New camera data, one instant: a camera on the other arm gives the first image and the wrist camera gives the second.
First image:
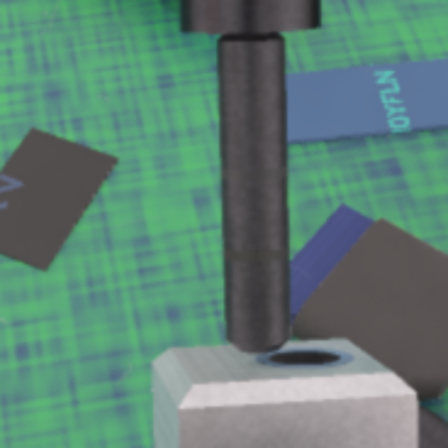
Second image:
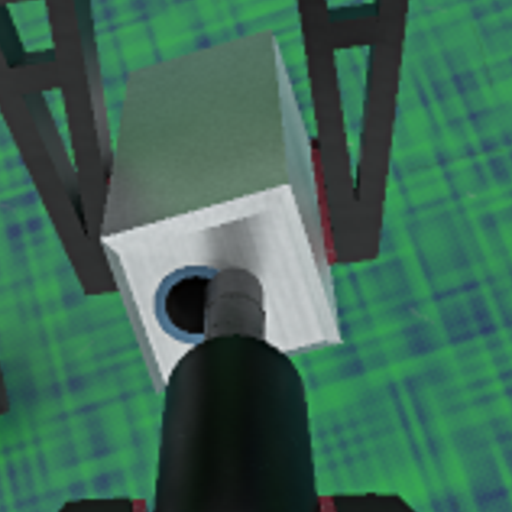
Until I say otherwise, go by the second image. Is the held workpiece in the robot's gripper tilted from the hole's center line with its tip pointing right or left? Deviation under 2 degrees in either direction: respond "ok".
ok
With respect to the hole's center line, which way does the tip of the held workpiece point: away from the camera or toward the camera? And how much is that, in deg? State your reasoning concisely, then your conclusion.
If it were straight, the held workpiece would be seen about 25° from end-on
It's seen about 19° from end-on
Its back end leans 25 - 19 = 6° toward the camera, so its tip points away from the camera
Answer: Away, 6 degrees
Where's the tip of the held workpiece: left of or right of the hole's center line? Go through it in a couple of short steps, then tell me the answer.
Tip at (234, 292), hole at (196, 305)
Gap along the axis ≈ 1.5 mm
Pushed straight in, it lands at (234, 286)
Its miss has a component of 37.8 px right
Scale that way ≈ 9.1 px/mm
Offset = 37.8 / 9.1 = 4.2 mm
Answer: Right
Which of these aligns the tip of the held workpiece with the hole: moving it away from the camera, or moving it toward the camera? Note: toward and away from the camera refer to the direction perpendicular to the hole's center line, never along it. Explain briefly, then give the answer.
The second image: tip at (234, 292), hole at (196, 305)
The first image: tip at (258, 346), hole at (304, 358)
Let g be the gap along the axis, d the offset away from the second image's camera, and s the offset to the right in the second image
s ≈ 4.2 mm
In the second image it looks -1.5 mm out along the axis: 0.43 g + 0.9 d - 0.02 s = -1.5
In the first image it looks 1.1 mm out along the axis: 0.98 g + 0.21 d + 0.02 s = 1.1
Solving: g = 1.5 mm, d = -2.3 mm
Answer: Away
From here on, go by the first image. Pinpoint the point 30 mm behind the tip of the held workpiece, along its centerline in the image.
(250, 29)
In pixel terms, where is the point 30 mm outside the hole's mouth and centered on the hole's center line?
(299, 44)
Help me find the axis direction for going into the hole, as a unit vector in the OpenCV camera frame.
[0.02, 1.00, 0.07]
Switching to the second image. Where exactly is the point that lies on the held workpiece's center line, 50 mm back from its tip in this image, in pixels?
(235, 501)
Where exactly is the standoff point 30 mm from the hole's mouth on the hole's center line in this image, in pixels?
(192, 445)
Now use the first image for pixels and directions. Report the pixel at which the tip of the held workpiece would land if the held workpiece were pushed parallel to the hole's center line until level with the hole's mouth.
(259, 362)
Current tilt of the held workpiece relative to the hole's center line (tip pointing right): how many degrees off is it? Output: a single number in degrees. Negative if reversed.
0
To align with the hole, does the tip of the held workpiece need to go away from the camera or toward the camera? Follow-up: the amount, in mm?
Away, 1.8 mm
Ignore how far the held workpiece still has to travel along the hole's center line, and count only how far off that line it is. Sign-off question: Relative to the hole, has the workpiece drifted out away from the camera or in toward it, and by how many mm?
In toward the camera, 1.8 mm
